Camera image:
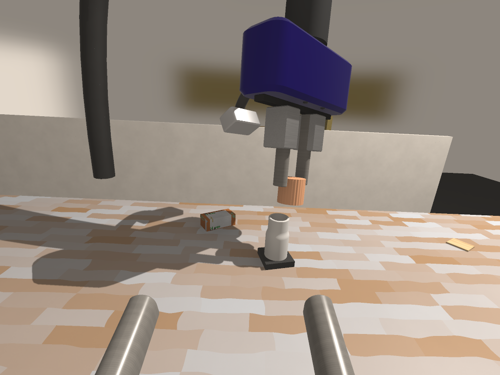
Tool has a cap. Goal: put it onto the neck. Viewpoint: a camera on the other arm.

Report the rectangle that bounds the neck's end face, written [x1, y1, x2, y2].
[269, 213, 289, 221]

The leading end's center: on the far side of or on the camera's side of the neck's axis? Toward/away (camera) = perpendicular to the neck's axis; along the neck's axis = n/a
far side

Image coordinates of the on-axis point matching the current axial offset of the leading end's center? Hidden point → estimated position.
(280, 206)

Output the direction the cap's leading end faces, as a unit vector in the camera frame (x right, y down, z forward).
[-0.07, 0.99, 0.15]

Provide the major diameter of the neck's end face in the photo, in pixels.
20 px

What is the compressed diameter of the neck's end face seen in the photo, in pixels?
8 px

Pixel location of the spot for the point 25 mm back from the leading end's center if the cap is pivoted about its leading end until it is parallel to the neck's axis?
(292, 181)

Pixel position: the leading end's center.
(290, 202)

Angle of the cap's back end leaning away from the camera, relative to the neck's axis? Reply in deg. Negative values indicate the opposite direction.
+10

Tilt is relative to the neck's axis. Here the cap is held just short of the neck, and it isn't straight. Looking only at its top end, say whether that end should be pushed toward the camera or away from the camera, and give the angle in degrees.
Toward the camera, 10°

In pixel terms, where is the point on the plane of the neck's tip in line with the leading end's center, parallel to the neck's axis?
(288, 212)

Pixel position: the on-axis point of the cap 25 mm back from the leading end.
(292, 181)

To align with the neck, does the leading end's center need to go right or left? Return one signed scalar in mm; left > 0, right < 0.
+11

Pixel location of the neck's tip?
(279, 217)
